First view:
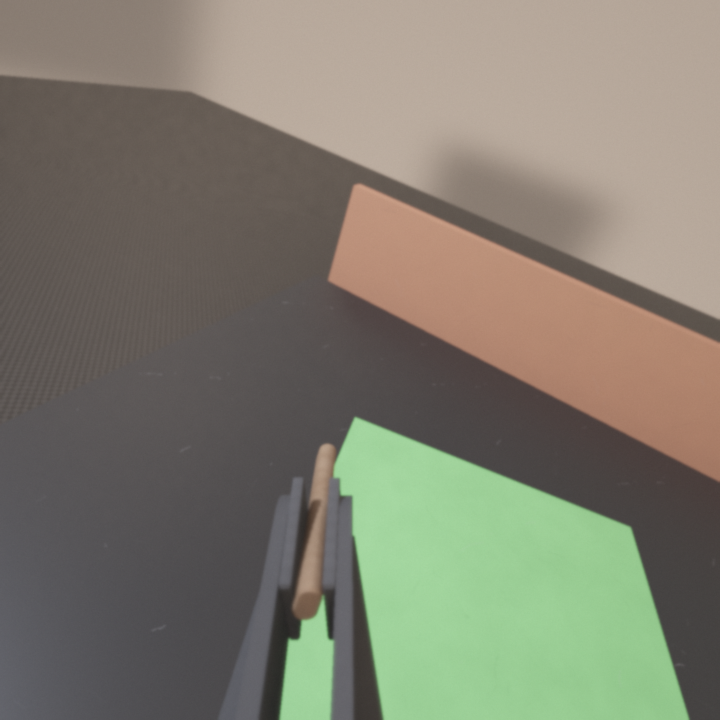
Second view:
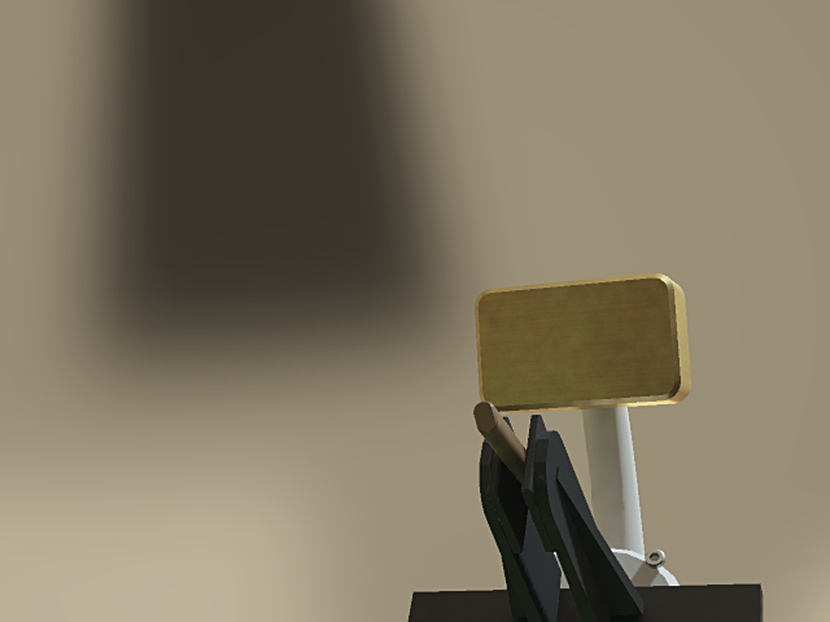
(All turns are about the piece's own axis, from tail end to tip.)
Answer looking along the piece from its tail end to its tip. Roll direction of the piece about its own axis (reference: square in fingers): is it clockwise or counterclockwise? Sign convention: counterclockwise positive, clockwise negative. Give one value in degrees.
-17
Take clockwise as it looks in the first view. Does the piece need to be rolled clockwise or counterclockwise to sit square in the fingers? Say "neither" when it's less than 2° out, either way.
counterclockwise
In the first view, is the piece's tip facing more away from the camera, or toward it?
away
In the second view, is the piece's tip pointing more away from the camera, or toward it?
toward
